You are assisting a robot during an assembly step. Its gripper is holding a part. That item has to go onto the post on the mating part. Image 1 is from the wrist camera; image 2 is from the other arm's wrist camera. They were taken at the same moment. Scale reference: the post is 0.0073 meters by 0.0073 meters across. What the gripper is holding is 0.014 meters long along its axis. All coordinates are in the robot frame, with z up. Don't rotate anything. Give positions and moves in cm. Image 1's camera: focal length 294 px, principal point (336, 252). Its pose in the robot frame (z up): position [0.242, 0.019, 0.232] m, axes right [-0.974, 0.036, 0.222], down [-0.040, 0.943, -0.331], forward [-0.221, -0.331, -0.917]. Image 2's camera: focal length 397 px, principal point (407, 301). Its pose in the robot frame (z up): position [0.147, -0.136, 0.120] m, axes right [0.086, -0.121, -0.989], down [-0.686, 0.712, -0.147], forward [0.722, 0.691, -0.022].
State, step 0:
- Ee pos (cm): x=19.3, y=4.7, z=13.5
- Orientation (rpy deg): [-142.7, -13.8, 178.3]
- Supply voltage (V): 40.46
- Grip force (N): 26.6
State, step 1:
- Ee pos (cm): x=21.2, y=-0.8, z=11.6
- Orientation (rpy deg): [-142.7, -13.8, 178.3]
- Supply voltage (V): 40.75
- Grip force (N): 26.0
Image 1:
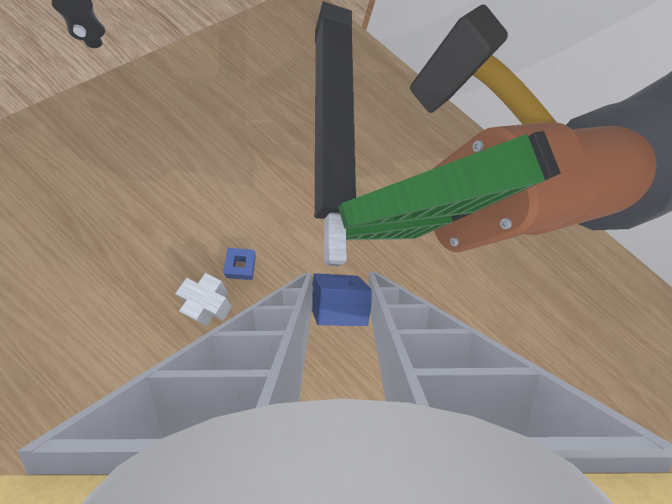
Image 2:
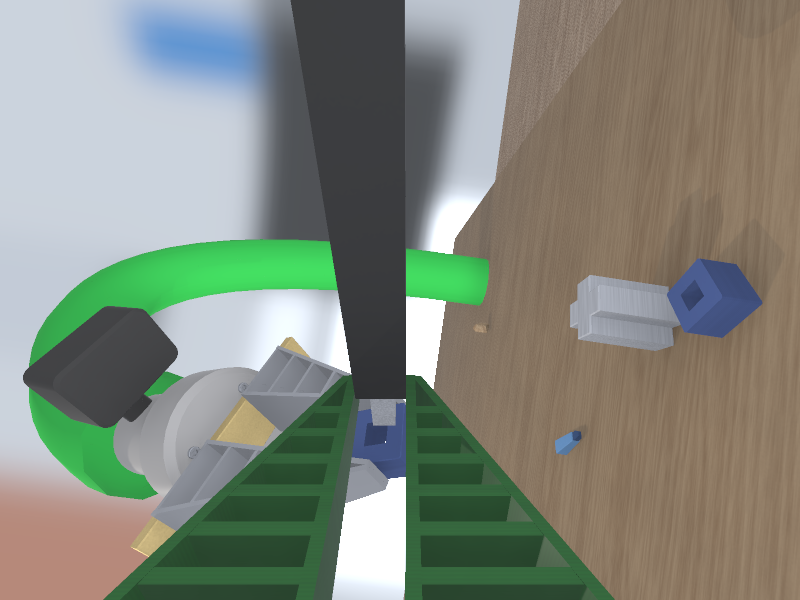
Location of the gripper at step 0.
x=19.3, y=4.7, z=13.5
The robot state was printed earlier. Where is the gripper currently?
x=21.2, y=-0.8, z=11.6
